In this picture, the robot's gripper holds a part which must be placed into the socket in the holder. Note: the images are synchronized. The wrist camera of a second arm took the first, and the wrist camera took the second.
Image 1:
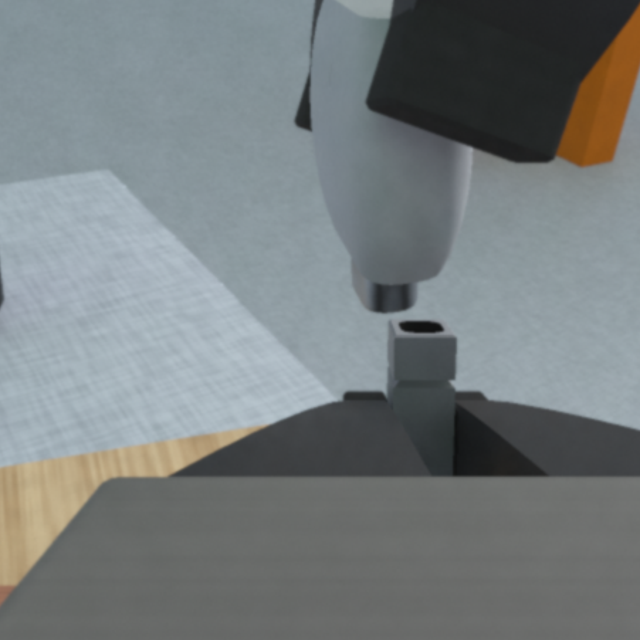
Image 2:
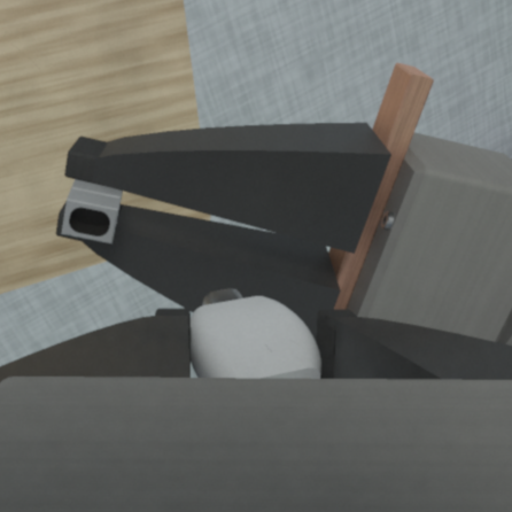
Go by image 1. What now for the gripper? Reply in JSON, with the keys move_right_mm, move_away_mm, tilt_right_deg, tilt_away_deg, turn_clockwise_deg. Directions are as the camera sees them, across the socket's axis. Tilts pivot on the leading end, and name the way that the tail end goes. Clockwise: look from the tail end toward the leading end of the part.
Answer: {"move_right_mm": 5.4, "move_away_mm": 37.9, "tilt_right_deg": 0, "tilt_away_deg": 19, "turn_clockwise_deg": 12}
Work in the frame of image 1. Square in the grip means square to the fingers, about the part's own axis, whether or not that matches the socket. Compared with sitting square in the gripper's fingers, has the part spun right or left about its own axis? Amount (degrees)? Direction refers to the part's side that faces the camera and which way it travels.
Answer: Left, 1°
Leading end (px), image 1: [384, 293]
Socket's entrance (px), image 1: [421, 326]
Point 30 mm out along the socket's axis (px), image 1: [425, 148]
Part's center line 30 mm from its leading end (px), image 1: [384, 44]
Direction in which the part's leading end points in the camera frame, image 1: [0.04, 0.86, 0.51]
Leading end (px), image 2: [220, 300]
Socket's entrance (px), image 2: [89, 222]
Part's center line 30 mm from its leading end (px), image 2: [268, 376]
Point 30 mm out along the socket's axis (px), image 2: [73, 275]
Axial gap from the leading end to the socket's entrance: 12.1 mm
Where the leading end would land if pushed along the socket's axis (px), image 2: [218, 278]
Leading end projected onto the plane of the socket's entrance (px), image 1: [382, 387]
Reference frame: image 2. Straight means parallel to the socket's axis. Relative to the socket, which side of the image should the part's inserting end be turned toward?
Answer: Right
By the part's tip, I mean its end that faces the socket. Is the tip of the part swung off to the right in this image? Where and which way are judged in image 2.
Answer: No.
